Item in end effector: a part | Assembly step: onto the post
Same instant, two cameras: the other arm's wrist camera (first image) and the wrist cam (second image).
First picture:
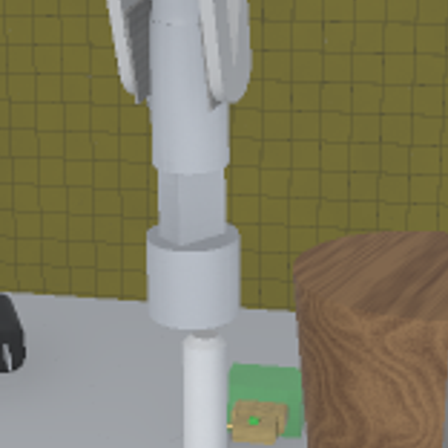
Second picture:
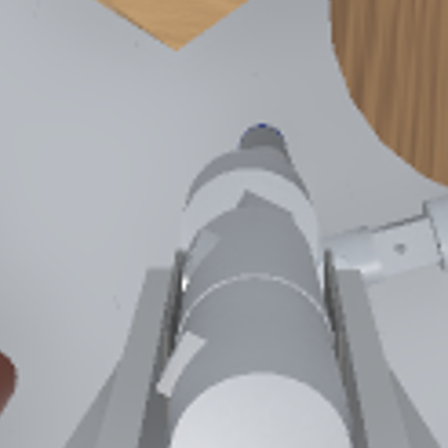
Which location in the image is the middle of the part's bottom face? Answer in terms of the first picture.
x=194, y=311

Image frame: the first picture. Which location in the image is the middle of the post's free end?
x=205, y=334

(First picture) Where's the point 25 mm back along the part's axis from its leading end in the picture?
x=191, y=207

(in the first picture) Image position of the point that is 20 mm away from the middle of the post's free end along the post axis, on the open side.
x=205, y=249

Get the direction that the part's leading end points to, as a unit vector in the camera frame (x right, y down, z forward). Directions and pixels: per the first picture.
[0.03, 0.93, 0.36]

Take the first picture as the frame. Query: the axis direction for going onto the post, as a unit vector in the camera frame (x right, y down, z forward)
[0.01, 0.96, 0.29]

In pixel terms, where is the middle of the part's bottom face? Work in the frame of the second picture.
x=248, y=210

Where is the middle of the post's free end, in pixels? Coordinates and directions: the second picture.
x=267, y=213

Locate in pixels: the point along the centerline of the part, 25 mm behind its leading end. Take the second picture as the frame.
x=250, y=247

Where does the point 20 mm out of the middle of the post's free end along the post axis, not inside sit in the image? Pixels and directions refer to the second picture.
x=269, y=232

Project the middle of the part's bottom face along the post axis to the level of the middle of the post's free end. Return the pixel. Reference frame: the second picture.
x=248, y=206

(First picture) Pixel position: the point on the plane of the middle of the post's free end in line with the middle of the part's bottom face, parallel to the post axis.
x=194, y=330

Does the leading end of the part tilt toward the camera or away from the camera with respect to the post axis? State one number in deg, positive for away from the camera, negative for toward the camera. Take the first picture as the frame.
4.0

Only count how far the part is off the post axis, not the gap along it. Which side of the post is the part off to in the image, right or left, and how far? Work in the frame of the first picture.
Left, 2.5 mm

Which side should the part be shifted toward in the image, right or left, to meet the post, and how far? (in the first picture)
Right, 2.5 mm

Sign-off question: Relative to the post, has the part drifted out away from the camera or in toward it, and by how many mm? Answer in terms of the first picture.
Out away from the camera, 2.5 mm

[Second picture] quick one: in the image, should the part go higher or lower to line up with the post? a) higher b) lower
b

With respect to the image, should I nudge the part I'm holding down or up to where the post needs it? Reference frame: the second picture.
down
